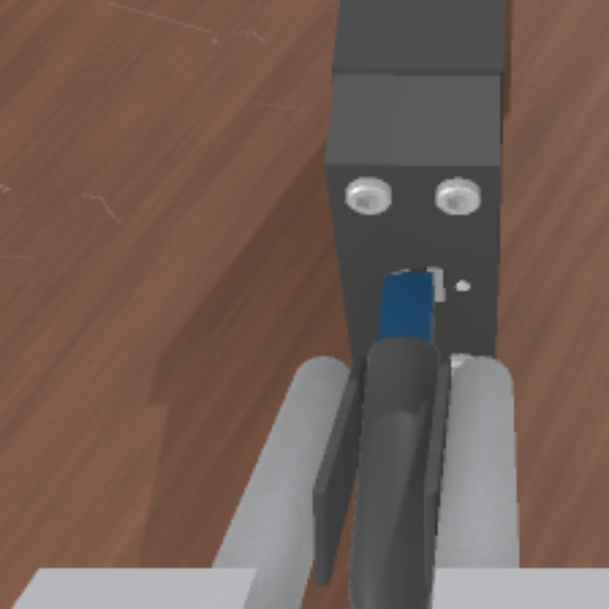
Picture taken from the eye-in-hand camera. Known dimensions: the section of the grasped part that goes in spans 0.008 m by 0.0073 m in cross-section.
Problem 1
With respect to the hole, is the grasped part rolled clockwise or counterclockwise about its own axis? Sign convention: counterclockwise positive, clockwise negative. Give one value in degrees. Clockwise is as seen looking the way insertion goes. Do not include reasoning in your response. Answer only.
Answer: 0.6

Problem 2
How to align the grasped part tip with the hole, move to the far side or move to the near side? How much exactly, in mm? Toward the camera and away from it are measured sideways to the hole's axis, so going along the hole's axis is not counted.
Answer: 0.4 mm to the near side

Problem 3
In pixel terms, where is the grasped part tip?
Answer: (409, 287)

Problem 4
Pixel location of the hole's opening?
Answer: (417, 285)

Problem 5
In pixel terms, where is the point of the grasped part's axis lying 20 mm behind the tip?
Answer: (402, 409)

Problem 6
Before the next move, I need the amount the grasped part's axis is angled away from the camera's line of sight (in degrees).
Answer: 55.2

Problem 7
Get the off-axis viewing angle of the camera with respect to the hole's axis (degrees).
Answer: 55.1

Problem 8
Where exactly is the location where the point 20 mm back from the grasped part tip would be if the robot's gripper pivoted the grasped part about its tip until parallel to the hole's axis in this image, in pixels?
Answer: (402, 409)

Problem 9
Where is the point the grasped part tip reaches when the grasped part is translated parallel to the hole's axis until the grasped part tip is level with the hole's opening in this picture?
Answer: (409, 286)

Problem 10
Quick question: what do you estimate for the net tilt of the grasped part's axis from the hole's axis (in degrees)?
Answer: 0.2
